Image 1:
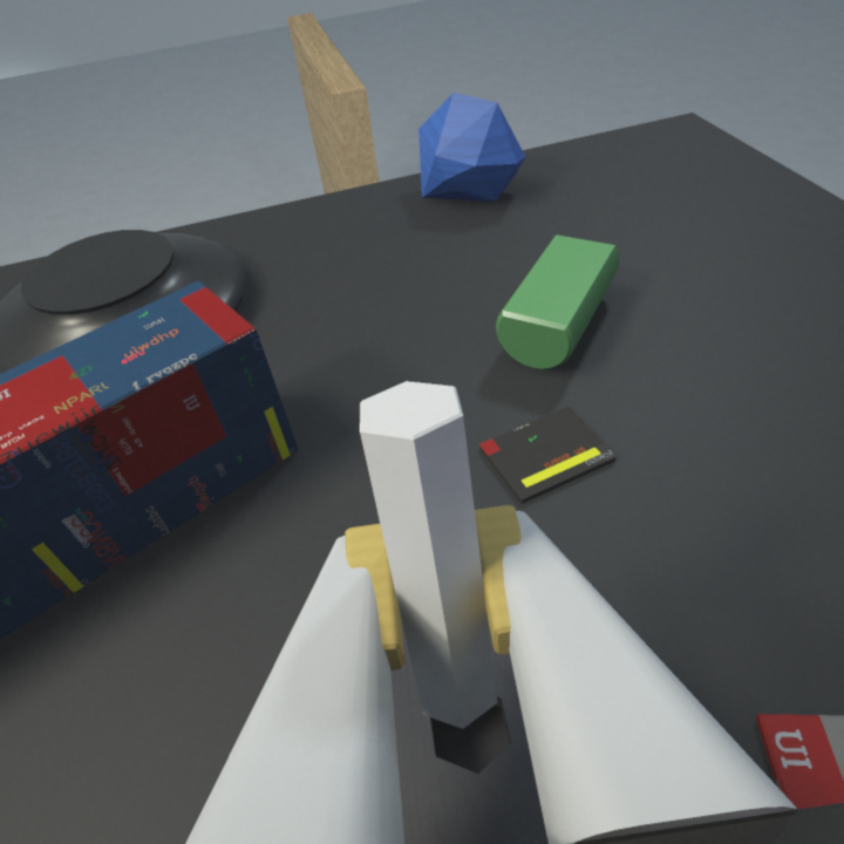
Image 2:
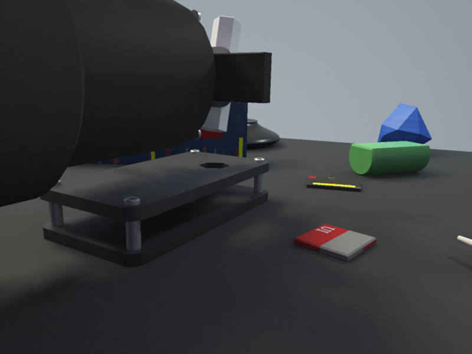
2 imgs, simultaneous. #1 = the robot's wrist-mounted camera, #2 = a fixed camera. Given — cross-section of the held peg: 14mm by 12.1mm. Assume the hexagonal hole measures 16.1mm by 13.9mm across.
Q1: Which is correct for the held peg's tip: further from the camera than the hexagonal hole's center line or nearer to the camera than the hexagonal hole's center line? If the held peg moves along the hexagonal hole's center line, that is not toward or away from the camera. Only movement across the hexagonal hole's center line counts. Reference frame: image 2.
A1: further
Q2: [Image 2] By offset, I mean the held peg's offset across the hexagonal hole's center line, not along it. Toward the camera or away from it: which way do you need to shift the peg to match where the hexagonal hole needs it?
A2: Toward
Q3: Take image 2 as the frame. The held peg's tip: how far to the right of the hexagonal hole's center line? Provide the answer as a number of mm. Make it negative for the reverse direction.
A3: -1.1
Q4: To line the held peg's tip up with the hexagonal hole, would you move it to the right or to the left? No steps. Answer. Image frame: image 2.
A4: right
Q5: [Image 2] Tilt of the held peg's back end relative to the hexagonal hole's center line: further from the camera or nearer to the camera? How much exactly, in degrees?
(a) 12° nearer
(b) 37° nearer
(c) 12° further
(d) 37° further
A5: c
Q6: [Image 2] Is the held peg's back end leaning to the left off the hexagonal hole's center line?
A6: no
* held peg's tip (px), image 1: (457, 690)
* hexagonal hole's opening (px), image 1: (469, 726)
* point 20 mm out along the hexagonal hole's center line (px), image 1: (464, 683)
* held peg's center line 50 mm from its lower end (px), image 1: (414, 438)
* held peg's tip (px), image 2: (212, 130)
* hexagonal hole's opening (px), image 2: (214, 165)
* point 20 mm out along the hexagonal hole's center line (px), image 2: (214, 125)
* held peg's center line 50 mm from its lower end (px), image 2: (226, 30)
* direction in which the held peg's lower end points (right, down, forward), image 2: [-0.14, 0.99, 0.01]
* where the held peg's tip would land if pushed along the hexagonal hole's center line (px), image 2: (212, 165)
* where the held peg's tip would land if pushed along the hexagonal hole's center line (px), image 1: (462, 728)
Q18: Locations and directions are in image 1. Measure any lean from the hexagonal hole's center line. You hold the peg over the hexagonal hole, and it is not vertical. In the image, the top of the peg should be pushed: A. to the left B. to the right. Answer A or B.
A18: B
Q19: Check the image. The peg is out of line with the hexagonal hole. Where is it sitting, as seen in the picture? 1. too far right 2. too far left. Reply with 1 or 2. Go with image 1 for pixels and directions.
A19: 2
